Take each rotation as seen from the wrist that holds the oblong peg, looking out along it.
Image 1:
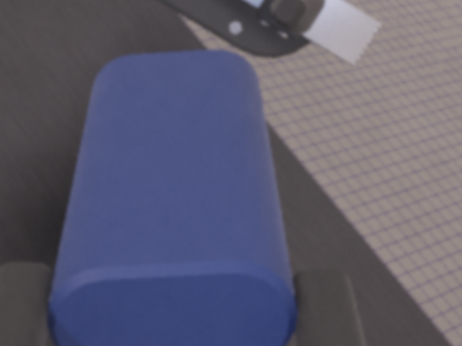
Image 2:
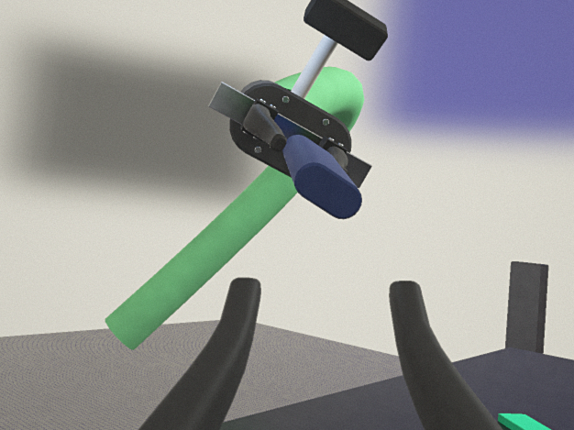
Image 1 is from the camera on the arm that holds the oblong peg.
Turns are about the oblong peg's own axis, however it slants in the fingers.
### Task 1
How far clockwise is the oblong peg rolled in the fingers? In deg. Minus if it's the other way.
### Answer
-5
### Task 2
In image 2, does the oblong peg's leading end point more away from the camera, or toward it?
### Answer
Toward
